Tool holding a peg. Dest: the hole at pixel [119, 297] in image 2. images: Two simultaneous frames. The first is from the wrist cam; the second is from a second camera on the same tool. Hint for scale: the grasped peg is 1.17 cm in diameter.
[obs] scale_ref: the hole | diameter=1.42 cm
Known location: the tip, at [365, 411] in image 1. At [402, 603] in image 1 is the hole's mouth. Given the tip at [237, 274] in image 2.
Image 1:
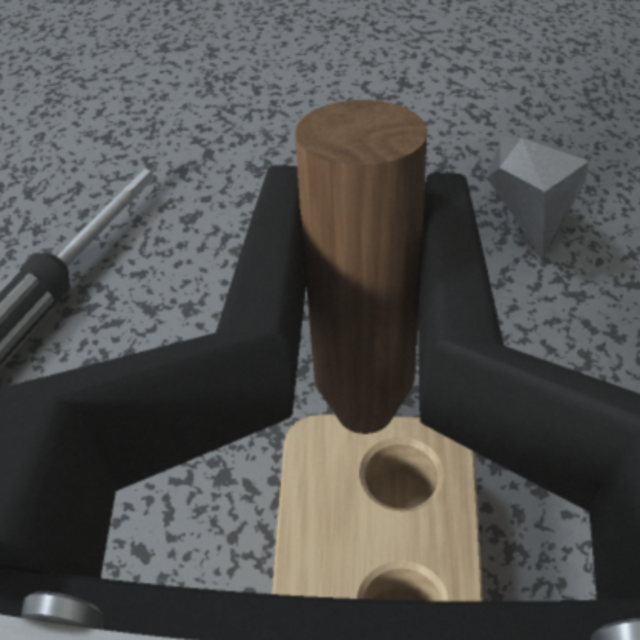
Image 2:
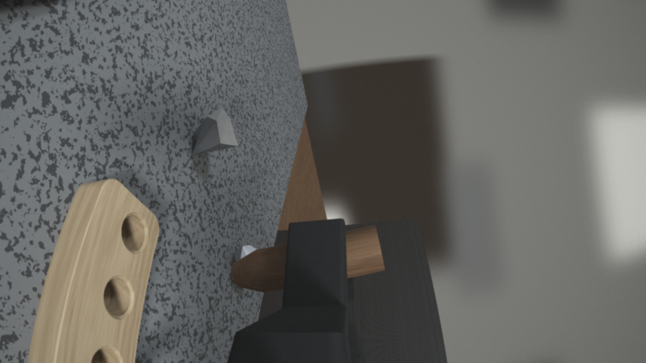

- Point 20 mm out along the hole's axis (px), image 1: [412, 562]
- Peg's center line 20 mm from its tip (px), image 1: [363, 288]
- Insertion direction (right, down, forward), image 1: [-0.04, 0.63, 0.77]
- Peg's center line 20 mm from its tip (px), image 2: [307, 262]
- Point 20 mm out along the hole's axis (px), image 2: [160, 302]
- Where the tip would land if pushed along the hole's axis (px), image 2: [108, 270]
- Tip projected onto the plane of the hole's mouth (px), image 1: [355, 565]

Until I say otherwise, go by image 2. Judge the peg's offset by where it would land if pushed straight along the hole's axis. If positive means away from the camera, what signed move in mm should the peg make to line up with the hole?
+6.0 mm

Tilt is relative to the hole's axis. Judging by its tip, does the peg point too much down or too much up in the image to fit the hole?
down

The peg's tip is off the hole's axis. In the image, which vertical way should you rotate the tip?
Up

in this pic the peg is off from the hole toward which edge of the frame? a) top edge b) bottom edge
a

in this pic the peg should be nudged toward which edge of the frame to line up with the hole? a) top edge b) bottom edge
b

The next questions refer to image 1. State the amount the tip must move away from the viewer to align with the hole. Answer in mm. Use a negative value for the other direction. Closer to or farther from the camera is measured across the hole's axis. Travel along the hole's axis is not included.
-6.0

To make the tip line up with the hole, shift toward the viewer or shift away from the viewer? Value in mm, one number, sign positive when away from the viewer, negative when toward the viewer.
-6.0
